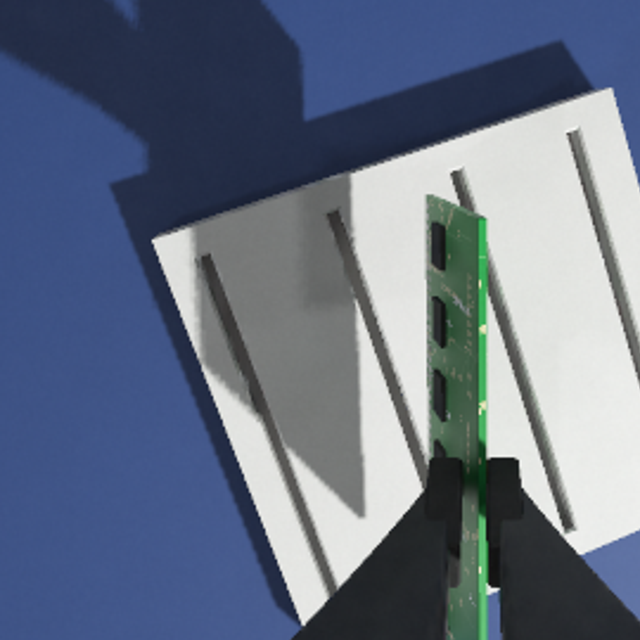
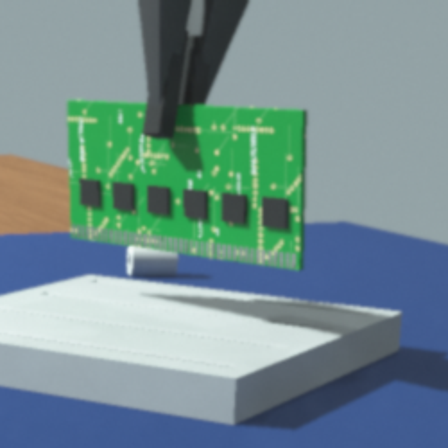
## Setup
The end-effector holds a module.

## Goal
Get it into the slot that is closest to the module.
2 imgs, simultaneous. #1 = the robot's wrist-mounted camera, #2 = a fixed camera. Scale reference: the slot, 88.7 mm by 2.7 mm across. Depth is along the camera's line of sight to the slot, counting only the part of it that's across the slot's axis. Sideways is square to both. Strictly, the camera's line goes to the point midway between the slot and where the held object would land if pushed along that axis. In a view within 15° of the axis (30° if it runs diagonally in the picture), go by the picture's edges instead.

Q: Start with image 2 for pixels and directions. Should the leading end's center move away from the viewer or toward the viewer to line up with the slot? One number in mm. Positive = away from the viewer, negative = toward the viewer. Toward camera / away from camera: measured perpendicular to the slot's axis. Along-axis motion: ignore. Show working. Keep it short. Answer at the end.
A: Image 2: leading end at (178,252), slot at (179,310)
Image 1: leading end at (431,410), slot at (399,402)
Let g be the gap along the axis, d the offset away from image 2's camera, and s the offset to the right in image 2
s ≈ -0.9 mm
In image 2 it looks 15.2 mm out along the axis: 0.98 g + 0.18 d = 15.2
In image 1 it looks 5.2 mm across the axis (right is positive): -0.92 d - 0.4 s = 5.2
Solving: g = 16.5 mm, d = -5.3 mm
Answer: 5.3

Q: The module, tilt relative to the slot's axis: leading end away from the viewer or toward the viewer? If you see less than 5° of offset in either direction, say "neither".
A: neither

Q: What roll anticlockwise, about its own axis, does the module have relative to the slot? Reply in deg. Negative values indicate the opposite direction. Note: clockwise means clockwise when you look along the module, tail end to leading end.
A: -17

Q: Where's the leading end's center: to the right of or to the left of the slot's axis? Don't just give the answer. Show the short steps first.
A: Leading end at (178,252), slot at (179,310)
Gap along the axis ≈ 16.4 mm
Pushed straight in, it lands at (175,313)
Its miss has a component of 3.3 px to the left
Scale that way ≈ 3.66 px/mm
Offset = 3.3 / 3.66 = 0.9 mm
Answer: left
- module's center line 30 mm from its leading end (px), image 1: (469,469)
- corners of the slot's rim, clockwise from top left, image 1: (328,219), (340,215), (463,570), (452,574)
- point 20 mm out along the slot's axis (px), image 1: (412,433)
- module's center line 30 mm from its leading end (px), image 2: (177,137)
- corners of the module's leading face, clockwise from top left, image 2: (75,238), (79,237), (297,269), (293,270)
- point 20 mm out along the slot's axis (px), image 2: (182,236)
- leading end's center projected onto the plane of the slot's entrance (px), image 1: (418,387)
